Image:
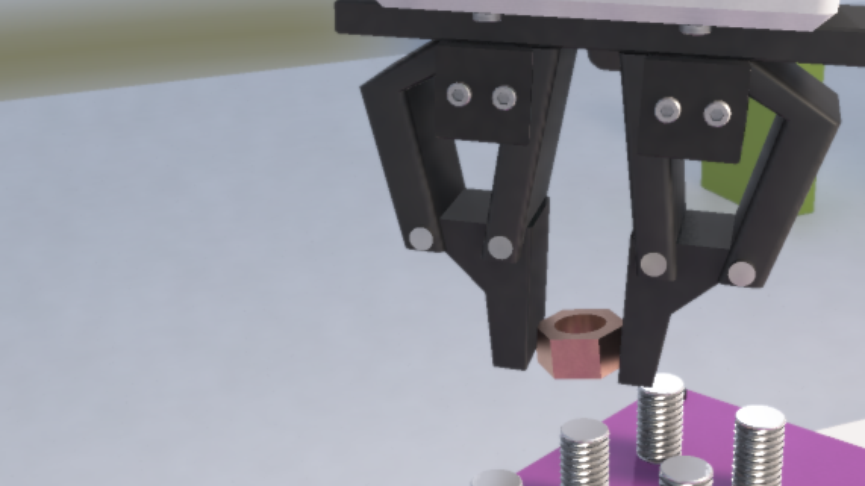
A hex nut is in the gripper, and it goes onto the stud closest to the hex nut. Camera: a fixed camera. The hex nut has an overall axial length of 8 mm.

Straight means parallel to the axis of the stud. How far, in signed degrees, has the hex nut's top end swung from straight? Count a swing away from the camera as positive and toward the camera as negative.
+2°
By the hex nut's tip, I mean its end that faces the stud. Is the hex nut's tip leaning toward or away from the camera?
It's leaning toward the camera.
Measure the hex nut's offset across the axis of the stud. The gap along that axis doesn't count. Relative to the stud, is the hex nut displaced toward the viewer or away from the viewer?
Away from the viewer
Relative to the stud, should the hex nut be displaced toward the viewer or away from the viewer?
Toward the viewer
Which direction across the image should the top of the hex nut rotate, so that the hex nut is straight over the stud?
Right
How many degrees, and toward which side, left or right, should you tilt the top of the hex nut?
4 degrees, right
